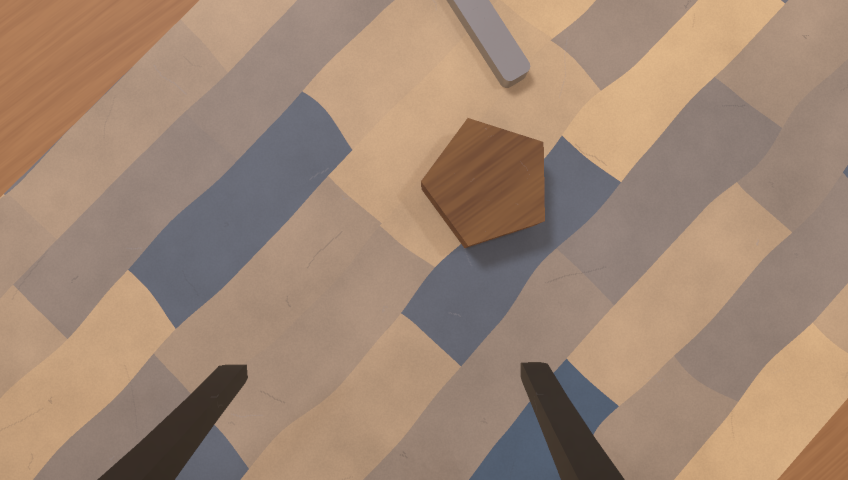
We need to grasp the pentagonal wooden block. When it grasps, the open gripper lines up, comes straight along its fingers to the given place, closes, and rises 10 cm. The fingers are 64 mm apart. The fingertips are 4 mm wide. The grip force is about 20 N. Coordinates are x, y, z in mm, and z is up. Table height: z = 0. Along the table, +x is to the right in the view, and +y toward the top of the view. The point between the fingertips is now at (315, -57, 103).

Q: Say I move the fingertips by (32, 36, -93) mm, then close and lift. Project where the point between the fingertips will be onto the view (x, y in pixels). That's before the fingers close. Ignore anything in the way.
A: (477, 242)

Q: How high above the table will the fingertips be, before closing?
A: 10 mm

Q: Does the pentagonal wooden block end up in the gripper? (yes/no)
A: no

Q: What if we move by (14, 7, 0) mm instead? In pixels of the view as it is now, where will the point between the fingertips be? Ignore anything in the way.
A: (443, 341)

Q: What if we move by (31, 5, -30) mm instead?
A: (496, 330)
